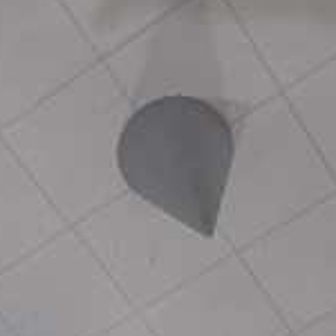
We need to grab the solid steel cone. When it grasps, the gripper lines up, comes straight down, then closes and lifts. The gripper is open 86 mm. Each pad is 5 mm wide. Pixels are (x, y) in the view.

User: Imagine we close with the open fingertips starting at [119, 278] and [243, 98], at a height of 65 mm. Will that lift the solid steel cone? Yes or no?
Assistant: No
